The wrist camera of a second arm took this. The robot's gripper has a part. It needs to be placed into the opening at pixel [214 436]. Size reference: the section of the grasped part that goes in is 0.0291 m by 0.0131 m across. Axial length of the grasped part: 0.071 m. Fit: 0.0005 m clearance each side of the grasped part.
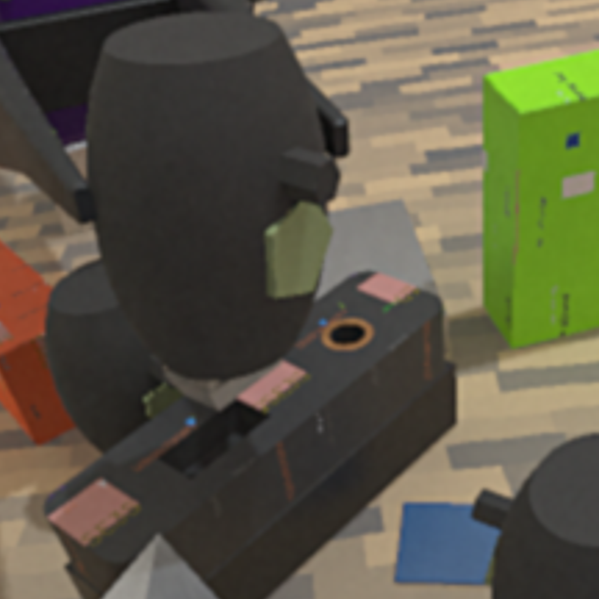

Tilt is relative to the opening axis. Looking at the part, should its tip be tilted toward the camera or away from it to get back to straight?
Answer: away
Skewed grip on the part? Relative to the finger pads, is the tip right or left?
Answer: Left
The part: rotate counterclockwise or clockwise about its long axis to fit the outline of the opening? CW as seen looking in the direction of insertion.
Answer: Clockwise
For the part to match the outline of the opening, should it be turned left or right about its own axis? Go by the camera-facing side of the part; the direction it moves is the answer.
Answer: Left
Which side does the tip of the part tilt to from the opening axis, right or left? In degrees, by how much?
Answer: Left, 7°
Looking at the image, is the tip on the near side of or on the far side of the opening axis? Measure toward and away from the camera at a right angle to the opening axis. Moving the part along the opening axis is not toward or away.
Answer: Near side
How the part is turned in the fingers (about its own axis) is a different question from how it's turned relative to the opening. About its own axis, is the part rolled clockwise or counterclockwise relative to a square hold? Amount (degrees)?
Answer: Counterclockwise, 29°
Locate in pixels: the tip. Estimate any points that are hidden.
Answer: [234, 380]
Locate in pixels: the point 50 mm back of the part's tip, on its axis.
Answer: [209, 160]
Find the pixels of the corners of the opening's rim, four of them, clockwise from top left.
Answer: [156, 458], [237, 396], [272, 415], [190, 479]
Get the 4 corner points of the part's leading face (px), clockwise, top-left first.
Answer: [186, 395], [248, 352], [280, 365], [219, 410]
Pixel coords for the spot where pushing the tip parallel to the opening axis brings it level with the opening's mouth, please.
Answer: [258, 470]
